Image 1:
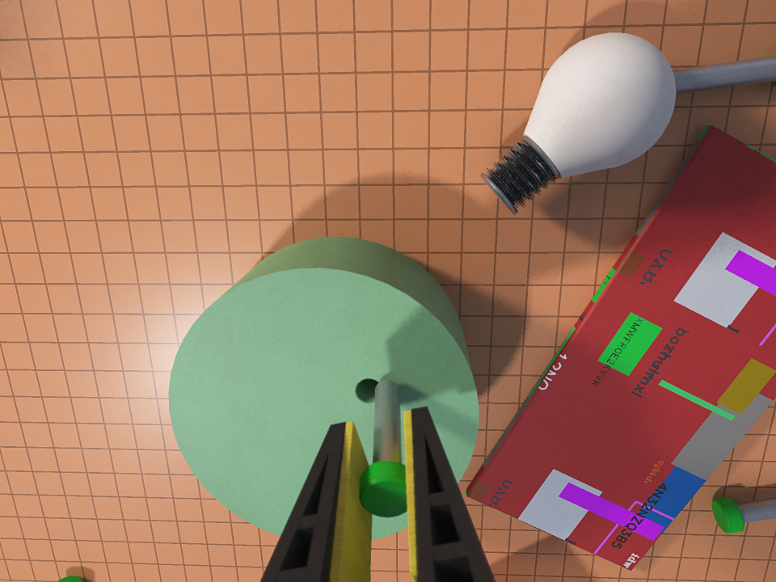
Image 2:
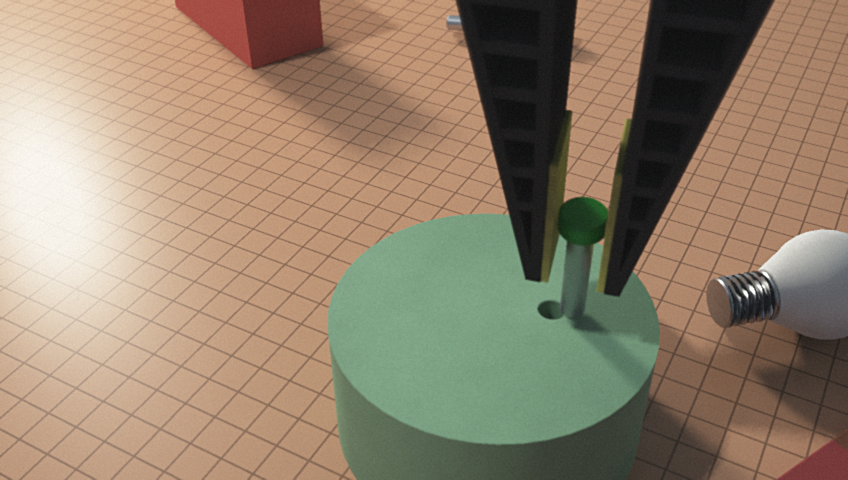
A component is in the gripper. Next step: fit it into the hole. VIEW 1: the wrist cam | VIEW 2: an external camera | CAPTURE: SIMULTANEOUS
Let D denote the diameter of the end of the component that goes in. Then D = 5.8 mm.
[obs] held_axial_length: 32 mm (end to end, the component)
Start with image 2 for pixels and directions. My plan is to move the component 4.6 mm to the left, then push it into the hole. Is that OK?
Not yet. Tilt the component's rear end 10° away from the viewer, pivoting on its tip. Then make that move, and slide it straight in.
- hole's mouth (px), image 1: (369, 391)
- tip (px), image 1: (387, 390)
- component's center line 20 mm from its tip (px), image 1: (387, 451)
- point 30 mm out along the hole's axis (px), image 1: (355, 469)
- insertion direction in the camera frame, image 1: [0.05, -0.30, 0.95]
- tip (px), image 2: (572, 307)
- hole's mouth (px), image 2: (552, 309)
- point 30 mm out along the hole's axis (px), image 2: (563, 206)
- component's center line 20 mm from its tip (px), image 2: (579, 250)
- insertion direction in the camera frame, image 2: [0.01, 0.78, 0.63]
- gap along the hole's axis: 1.6 mm
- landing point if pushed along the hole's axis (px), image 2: (571, 312)
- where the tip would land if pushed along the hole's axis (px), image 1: (387, 387)
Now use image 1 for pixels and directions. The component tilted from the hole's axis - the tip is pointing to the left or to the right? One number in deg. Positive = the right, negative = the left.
-4
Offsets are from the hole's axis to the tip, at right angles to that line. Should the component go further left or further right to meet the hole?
left
